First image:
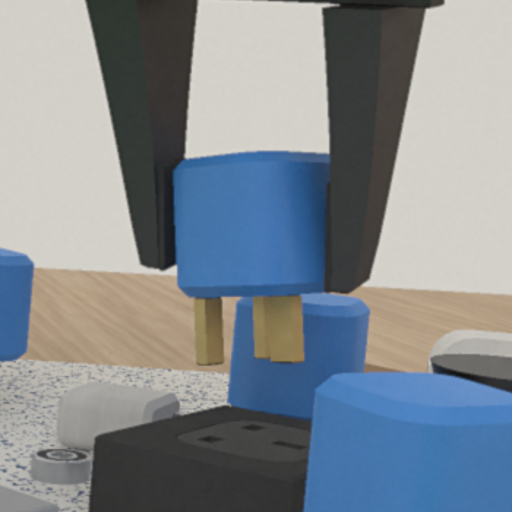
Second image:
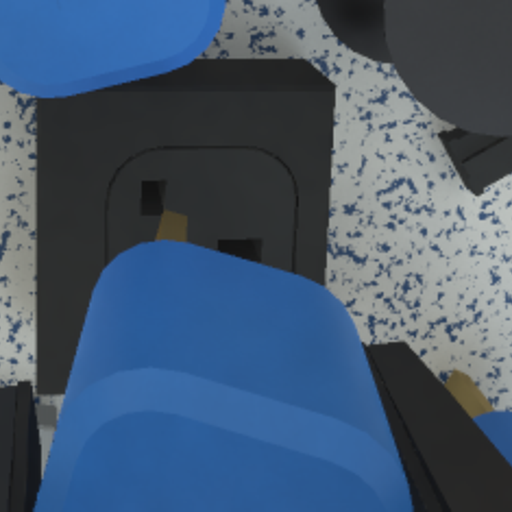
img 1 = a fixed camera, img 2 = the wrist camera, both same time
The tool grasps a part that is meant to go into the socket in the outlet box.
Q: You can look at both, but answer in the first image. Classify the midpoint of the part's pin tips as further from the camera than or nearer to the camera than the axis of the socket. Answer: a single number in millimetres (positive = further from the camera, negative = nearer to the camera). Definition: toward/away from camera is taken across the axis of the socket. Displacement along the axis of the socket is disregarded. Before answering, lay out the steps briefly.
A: The first image: tip at x=266, y=362, socket at x=264, y=439
The second image: tip at x=208, y=303, socket at x=201, y=251
Let g be the gap along the axis, d the offset away from the first image's camera, and s the offset to the right in the first image
s ≈ -1.4 mm
In the first image it looks 19.9 mm out along the axis: 0.98 g + 0.21 d = 19.9
In the second image it looks 8.3 mm out along the axis: 0.47 g - 0.87 d - 0.15 s = 8.3
Solving: g = 20.0 mm, d = 1.5 mm
So: 1.5

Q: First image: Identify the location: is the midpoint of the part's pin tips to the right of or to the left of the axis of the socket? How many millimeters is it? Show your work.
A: Tip at x=266, y=362, socket at x=264, y=439
Gap along the axis ≈ 20.1 mm
Pushed straight in, it lands at x=258, y=438
Its miss has a component of 5.2 px to the left
Scale that way ≈ 3.84 px/mm
Offset = 5.2 / 3.84 = 1.4 mm
So: left, 1.4 mm

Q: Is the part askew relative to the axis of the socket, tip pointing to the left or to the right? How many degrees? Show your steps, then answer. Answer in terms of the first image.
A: Tip at x=266, y=362
50 mm back along its center line: x=258, y=170
If it were straight, that would be at x=284, y=170
The difference has a component of 25.5 px to the left
At about 3.85 px/mm, that's 25.5 / 3.85 = 6.6 mm
Its back end leans asin(6.6 / 50) = 8° that way, so its tip points to the right
So: right, 8°

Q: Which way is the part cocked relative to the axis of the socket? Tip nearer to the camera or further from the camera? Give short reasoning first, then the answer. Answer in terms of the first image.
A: If it were straight, the part would be seen about 81° from end-on
It's seen about 86° from end-on
Its back end leans 86 - 81 = 5° further from the camera, so its tip points nearer to the camera
So: nearer

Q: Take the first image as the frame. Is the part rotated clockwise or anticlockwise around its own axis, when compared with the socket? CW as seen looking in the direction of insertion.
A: clockwise

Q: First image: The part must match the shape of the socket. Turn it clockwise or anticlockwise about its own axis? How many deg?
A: anticlockwise, 14°
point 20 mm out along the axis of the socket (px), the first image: x=271, y=363
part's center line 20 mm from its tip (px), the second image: x=208, y=375
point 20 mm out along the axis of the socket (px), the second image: x=219, y=307
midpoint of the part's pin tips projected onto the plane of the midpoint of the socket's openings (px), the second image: x=191, y=247

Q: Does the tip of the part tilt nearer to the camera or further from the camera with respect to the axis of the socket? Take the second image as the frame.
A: further
